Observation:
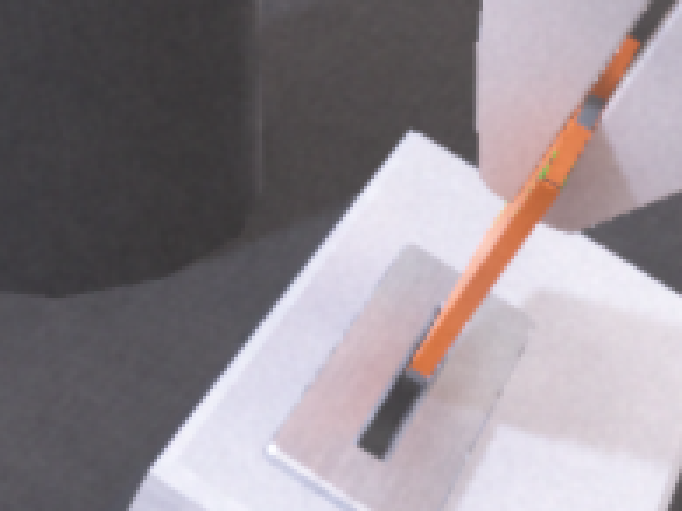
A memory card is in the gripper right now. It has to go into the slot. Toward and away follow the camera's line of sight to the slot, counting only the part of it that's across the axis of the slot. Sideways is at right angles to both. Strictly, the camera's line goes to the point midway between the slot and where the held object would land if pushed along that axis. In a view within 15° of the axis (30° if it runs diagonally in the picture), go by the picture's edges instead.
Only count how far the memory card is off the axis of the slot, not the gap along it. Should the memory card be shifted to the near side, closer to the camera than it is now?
Yes
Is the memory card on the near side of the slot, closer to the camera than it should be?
No
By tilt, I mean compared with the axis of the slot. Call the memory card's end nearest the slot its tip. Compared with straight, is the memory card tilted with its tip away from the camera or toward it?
It's tilted with its tip away from the camera.
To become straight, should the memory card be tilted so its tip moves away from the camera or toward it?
It should be tilted so its tip moves toward the camera.
